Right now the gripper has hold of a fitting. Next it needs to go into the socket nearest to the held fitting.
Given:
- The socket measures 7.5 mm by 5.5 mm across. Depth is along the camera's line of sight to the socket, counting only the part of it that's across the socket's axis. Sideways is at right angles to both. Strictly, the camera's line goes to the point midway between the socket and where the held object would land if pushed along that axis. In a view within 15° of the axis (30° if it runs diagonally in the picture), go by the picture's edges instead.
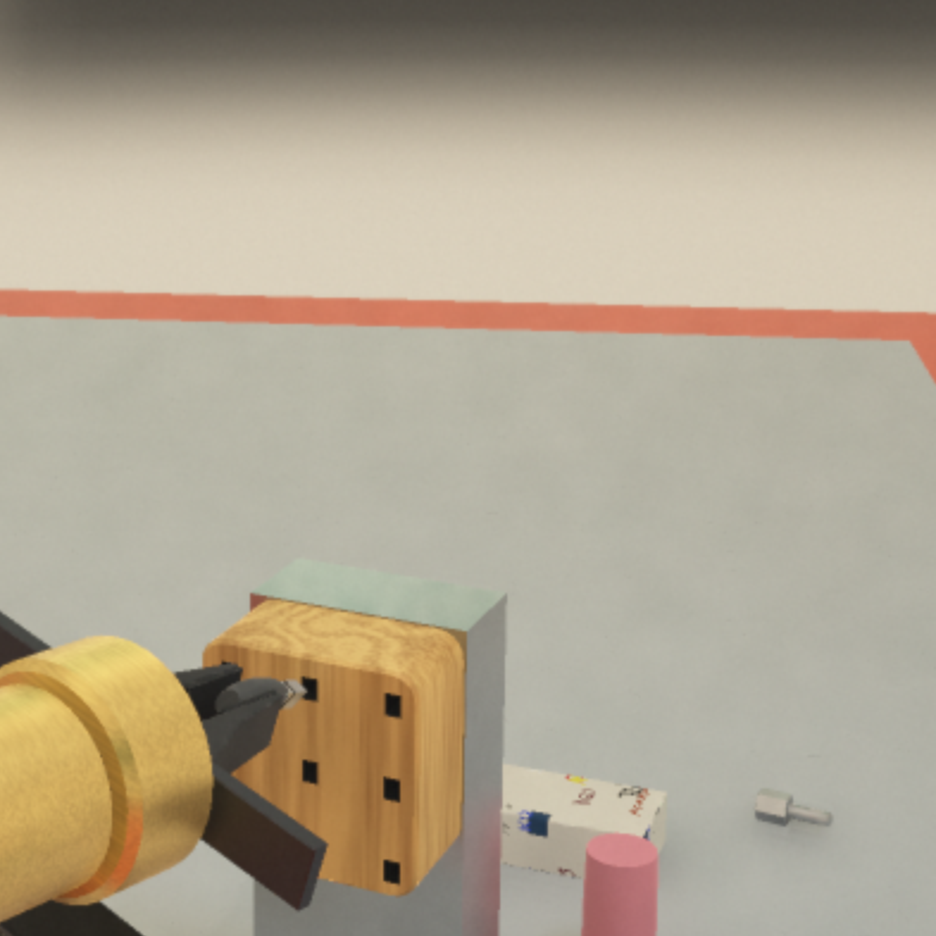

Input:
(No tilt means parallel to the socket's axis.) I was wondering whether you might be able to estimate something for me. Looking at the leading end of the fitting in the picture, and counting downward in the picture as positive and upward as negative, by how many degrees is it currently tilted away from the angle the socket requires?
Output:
+11°
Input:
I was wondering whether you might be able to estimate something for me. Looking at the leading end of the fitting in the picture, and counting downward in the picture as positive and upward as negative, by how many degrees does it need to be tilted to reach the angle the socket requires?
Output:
-11°
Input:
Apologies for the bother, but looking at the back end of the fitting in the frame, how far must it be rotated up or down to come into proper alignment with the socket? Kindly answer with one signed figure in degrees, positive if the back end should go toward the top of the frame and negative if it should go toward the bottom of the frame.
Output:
-11°
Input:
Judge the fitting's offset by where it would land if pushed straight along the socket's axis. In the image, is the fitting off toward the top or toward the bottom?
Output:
Top
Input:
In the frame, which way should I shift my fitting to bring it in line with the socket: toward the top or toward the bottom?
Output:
bottom
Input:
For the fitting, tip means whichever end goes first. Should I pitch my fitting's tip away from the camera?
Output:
No.
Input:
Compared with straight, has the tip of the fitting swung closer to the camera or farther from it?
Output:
farther
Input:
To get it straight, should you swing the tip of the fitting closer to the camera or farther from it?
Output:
closer
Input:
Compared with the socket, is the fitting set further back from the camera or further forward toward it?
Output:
Further back
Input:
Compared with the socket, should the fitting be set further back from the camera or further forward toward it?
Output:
Further forward
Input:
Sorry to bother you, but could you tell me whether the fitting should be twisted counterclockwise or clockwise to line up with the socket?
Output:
Counterclockwise
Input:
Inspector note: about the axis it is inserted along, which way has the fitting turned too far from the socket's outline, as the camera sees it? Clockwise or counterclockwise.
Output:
clockwise
